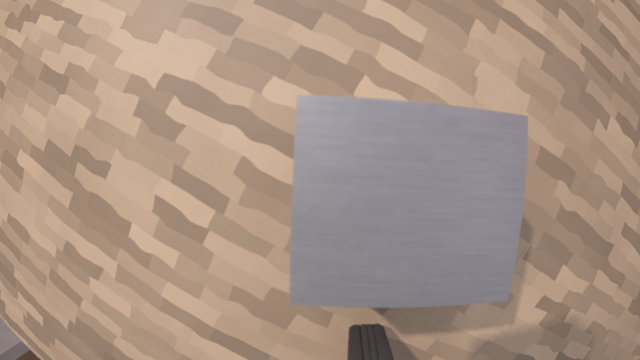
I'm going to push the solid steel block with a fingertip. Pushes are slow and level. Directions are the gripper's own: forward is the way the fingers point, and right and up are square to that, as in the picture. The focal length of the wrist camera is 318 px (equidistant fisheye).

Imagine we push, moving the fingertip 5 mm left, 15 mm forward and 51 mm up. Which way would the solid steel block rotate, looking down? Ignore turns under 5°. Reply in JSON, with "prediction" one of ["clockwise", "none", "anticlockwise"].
{"prediction": "clockwise"}
